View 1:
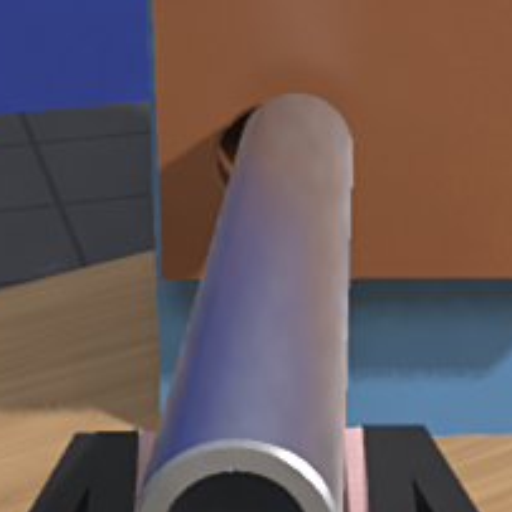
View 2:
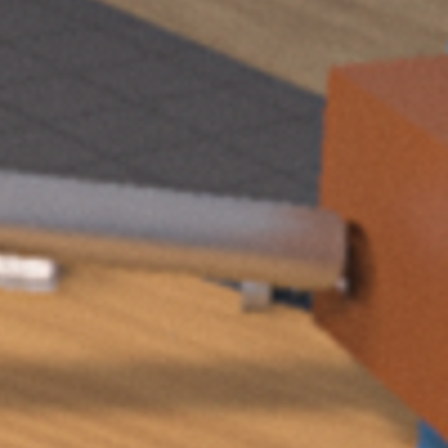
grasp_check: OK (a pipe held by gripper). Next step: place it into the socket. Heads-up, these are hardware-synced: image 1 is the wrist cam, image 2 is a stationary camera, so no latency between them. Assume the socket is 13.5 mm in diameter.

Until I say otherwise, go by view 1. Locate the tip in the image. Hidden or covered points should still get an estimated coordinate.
[296, 148]

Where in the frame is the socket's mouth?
[273, 161]

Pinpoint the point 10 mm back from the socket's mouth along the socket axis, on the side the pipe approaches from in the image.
[273, 195]

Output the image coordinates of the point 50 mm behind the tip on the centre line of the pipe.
[280, 252]

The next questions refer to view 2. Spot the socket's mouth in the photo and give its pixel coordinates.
[354, 265]

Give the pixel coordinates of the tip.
[326, 249]

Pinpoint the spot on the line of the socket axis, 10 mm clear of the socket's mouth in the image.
[298, 271]

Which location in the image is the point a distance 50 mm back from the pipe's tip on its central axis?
[37, 218]

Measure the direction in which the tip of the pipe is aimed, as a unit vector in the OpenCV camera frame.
[0.93, 0.11, 0.35]

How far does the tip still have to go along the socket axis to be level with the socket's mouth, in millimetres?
6.7 mm

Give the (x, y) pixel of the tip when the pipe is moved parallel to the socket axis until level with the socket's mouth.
[364, 245]

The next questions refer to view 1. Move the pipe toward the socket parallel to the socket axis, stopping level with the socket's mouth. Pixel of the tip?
[295, 126]

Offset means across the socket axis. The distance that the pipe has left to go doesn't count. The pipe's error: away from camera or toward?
Toward the camera.

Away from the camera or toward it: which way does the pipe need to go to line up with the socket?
away

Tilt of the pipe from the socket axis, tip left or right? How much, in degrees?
right, 2 degrees

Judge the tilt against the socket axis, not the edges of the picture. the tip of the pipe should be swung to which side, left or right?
left

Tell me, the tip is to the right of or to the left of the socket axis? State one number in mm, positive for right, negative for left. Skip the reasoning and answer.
2.8

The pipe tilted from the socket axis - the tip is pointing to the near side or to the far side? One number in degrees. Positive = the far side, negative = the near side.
12

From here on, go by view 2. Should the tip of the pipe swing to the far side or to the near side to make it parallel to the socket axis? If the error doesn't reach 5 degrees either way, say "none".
none

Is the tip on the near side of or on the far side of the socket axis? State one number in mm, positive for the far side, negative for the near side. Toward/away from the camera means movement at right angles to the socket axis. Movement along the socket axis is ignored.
-4.3

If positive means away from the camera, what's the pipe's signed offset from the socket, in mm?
-4.3 mm
